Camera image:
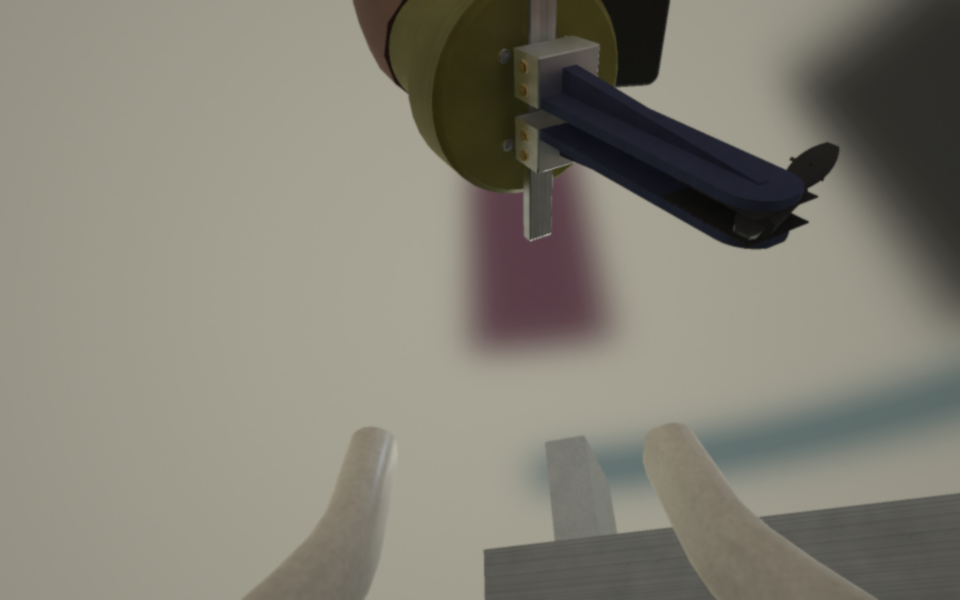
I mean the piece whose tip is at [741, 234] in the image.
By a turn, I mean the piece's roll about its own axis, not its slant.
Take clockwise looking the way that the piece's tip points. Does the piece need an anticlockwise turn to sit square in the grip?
No
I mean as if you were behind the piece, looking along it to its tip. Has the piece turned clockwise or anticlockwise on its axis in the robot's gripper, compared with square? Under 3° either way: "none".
Anticlockwise
